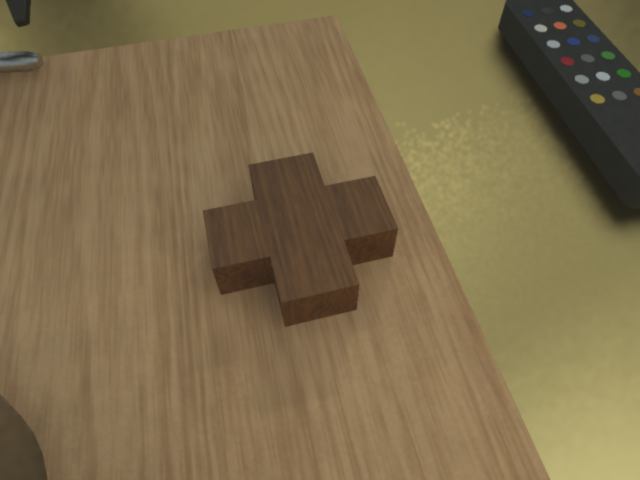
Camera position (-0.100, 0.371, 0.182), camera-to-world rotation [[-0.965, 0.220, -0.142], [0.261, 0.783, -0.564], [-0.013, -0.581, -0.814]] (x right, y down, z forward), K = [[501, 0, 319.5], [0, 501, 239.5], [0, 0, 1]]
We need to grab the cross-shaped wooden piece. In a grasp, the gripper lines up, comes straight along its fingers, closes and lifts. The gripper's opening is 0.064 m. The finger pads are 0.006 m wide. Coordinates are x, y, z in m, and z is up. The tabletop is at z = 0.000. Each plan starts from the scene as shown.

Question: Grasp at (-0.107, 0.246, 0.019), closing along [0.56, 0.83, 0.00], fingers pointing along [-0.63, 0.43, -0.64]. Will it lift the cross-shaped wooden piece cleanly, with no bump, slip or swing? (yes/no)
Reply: no

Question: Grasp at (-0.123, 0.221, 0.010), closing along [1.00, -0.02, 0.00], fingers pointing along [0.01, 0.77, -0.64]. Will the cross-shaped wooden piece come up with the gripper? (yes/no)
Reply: yes

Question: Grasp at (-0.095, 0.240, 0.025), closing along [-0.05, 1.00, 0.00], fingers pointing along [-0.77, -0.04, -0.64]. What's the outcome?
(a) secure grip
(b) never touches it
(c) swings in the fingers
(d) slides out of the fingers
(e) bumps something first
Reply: b
